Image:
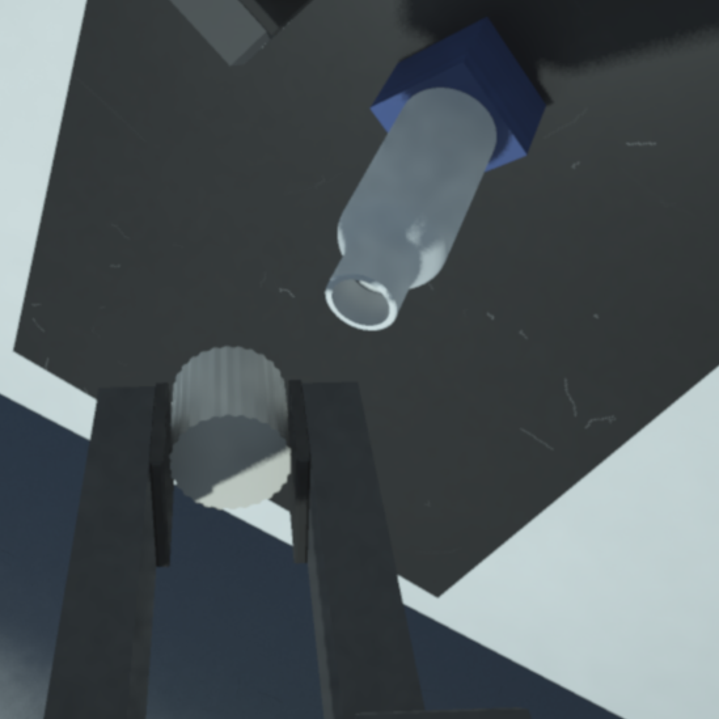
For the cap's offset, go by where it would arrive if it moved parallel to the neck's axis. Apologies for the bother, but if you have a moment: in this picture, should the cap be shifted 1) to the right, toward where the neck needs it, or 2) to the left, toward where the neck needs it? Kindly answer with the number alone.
1
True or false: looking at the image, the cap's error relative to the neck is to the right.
False
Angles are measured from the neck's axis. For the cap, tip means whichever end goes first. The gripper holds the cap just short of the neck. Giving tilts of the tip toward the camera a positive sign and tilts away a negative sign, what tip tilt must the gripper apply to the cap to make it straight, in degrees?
+22°
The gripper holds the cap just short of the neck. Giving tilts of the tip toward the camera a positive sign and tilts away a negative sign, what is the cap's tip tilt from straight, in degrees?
-22°
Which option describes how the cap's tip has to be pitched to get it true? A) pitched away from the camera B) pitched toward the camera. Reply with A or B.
B
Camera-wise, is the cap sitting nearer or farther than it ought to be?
nearer
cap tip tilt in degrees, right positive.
-19
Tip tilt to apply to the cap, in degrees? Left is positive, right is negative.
-19°
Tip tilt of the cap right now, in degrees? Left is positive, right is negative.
+19°
